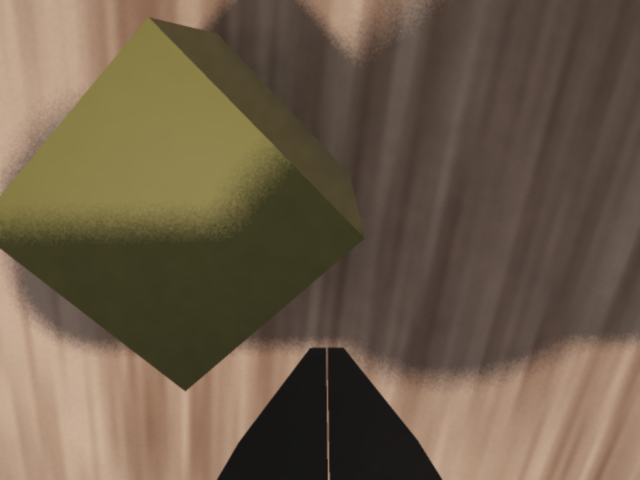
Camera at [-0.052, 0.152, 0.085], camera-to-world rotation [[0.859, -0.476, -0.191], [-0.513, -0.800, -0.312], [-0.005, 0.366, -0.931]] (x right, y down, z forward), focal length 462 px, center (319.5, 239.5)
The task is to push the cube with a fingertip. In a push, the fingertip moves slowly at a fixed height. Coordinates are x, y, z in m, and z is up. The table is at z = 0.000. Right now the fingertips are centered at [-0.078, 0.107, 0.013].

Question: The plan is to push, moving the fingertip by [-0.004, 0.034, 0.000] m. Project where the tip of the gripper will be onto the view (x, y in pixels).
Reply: [198, 219]

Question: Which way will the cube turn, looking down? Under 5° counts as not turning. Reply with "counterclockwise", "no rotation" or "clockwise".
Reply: clockwise
